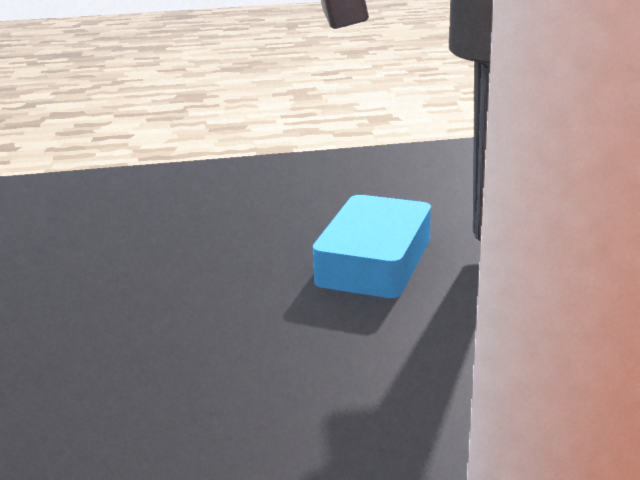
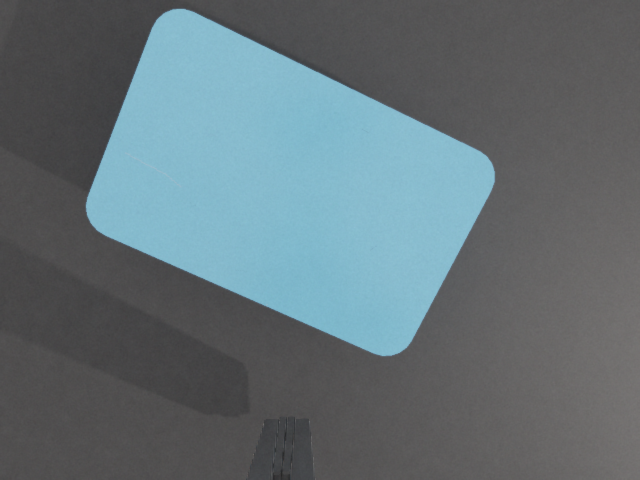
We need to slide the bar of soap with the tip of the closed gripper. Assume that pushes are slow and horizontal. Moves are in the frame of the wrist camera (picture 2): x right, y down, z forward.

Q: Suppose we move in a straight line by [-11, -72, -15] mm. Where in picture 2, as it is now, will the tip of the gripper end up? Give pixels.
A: [245, 198]

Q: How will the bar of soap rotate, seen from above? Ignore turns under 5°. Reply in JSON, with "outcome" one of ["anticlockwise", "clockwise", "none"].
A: {"outcome": "clockwise"}

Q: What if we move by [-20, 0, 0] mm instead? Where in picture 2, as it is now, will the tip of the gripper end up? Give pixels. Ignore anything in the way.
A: [223, 442]
